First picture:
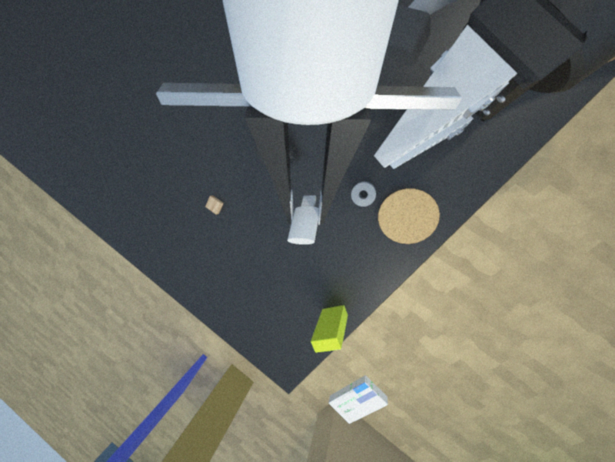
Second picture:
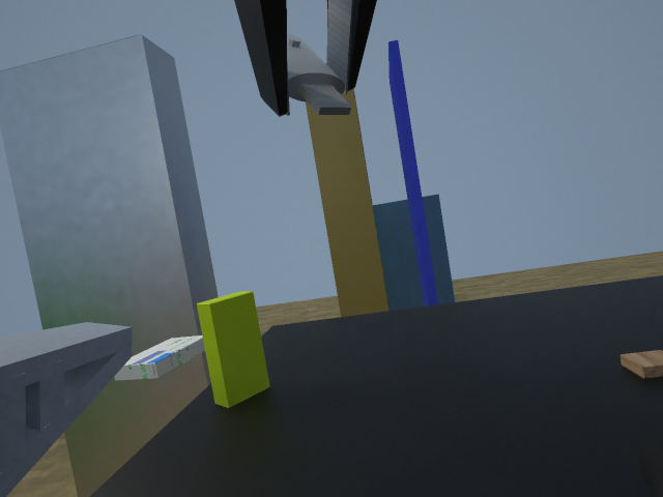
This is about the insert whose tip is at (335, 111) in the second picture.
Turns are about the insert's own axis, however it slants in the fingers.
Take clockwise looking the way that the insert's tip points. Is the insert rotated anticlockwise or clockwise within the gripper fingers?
Anticlockwise
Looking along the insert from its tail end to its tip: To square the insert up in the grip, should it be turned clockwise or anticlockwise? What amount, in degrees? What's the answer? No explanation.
15.8 deg clockwise
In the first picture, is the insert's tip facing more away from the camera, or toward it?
Away
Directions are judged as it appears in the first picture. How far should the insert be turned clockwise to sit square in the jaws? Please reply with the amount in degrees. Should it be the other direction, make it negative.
15.8
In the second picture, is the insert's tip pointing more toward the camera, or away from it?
Toward
